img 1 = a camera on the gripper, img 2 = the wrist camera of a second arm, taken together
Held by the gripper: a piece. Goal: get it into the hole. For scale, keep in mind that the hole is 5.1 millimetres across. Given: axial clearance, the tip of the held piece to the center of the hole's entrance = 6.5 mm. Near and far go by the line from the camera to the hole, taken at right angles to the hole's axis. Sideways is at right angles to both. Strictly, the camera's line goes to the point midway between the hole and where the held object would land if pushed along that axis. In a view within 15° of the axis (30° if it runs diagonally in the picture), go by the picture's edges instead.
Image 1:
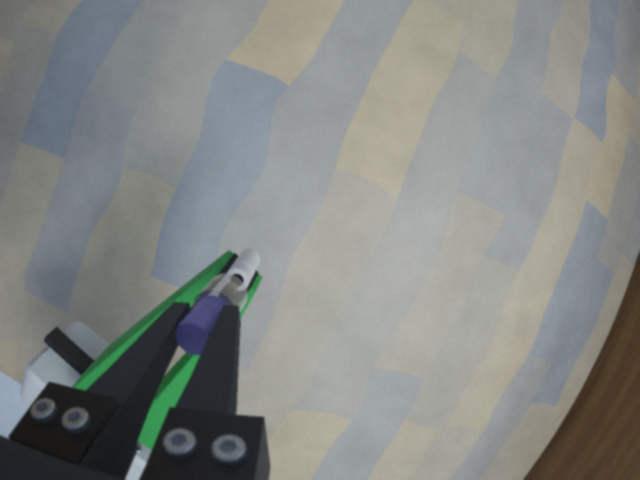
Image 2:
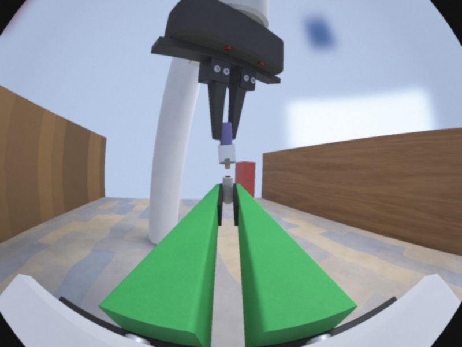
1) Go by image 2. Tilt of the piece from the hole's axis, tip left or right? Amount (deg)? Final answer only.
Right, 3 degrees

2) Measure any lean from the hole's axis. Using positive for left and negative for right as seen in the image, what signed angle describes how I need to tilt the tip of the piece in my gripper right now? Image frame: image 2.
3°

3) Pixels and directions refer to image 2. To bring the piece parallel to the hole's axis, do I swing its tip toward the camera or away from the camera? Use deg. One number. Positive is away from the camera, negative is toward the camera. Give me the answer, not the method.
1
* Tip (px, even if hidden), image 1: (232, 287)
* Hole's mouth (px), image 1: (237, 279)
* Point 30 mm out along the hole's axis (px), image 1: (213, 321)
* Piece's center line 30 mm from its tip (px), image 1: (201, 327)
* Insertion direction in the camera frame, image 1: [0.05, -0.30, 0.95]
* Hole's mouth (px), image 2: (227, 176)
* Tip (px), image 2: (227, 168)
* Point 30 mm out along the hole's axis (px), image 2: (227, 139)
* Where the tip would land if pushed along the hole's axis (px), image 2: (227, 176)
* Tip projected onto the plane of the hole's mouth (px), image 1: (236, 279)

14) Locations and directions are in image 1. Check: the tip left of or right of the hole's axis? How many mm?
Left, 0.2 mm
